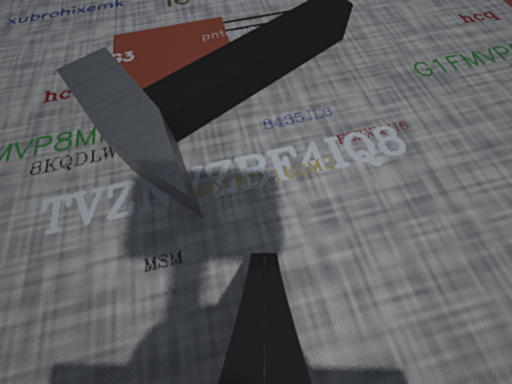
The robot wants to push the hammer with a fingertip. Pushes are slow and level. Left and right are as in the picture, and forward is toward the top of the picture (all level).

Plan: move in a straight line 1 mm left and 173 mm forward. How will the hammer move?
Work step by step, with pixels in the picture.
The push goes from (264, 260) to (259, 25).
In the picture, it goes mostly up.
The center of mass is at (142, 116). Projected to the push's height, it's at (149, 128).
The push's line passes right of the center of mass.
Pushing up, right of the center of mass, turns it counterclockwise.
Answer: It slides, and turns counterclockwise by about 25° (seen from above).
